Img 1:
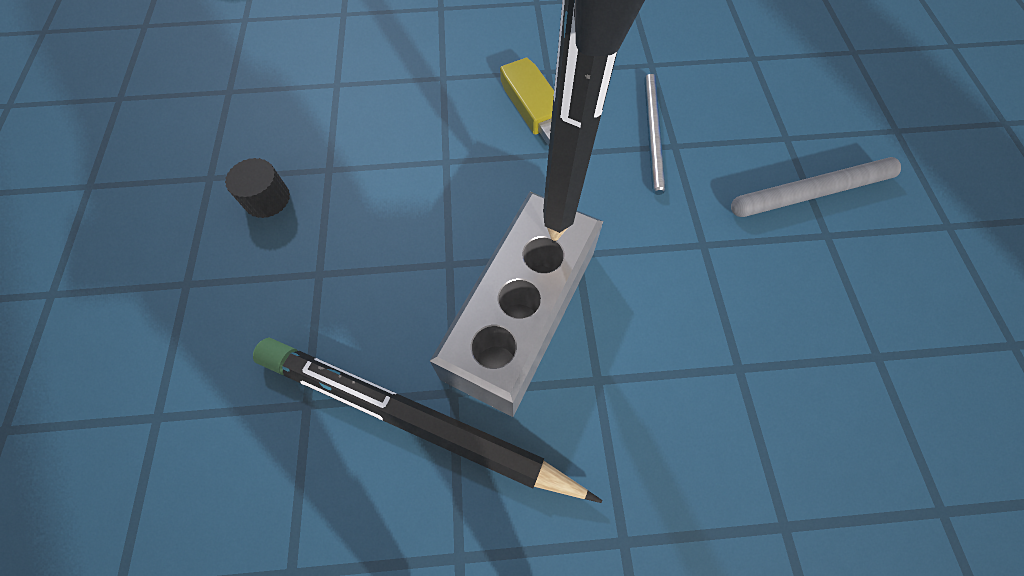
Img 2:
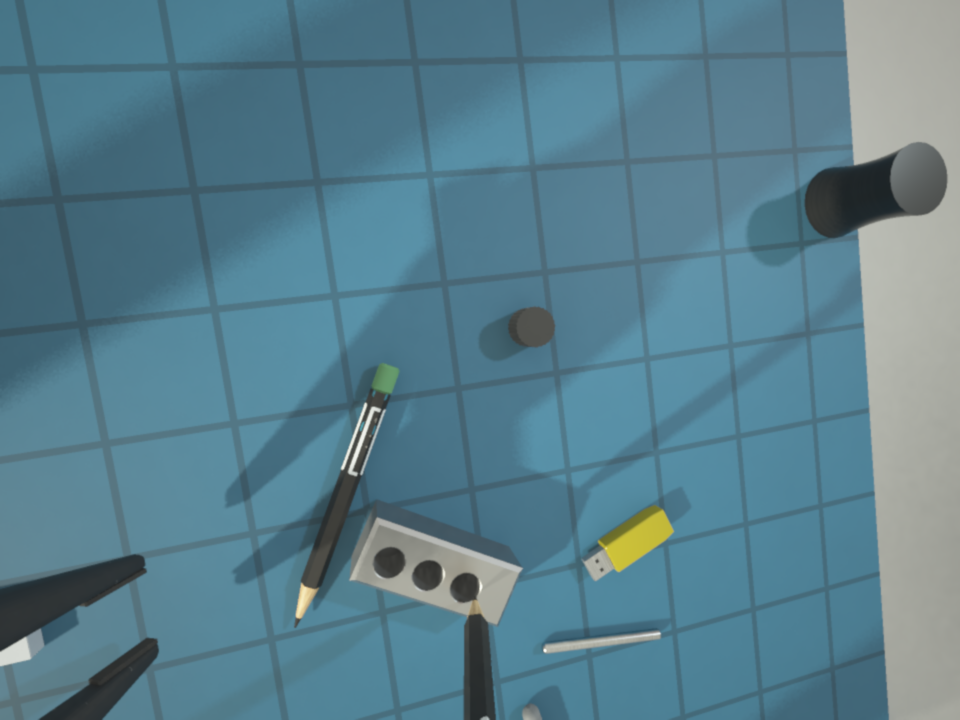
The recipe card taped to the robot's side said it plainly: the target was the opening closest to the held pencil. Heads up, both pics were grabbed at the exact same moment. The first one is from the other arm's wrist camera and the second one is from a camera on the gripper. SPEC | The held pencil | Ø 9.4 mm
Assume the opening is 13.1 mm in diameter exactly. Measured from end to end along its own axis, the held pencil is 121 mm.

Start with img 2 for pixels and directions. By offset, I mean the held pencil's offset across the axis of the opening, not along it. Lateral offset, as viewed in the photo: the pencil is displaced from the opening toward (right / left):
Right

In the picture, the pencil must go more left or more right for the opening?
More left

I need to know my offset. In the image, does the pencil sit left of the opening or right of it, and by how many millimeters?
Right of it, 2.4 mm

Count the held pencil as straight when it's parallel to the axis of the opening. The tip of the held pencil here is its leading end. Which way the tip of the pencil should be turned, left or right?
It should be turned to the left.

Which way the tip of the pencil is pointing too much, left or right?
It points too much to the right.

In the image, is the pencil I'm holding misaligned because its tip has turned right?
Yes

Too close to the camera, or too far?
Too far.

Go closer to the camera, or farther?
Closer.

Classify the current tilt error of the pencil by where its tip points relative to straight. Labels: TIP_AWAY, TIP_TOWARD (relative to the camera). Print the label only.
TIP_AWAY

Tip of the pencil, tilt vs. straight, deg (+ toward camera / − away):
-4°
